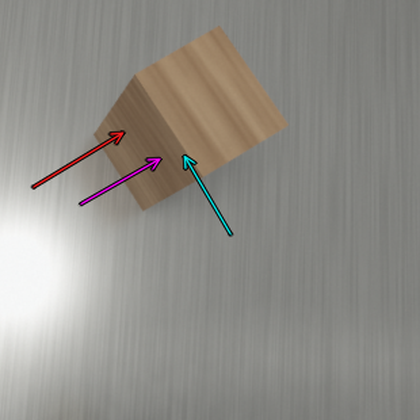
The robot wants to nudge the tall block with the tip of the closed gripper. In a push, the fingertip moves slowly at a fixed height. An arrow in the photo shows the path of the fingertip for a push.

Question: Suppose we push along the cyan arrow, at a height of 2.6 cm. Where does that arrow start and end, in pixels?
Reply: From (230, 234) to (184, 156)

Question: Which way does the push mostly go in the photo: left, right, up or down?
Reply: up

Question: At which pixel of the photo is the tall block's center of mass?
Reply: (176, 130)

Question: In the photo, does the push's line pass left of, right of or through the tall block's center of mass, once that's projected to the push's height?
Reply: Through it

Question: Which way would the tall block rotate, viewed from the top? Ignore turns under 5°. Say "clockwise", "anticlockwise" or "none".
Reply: none
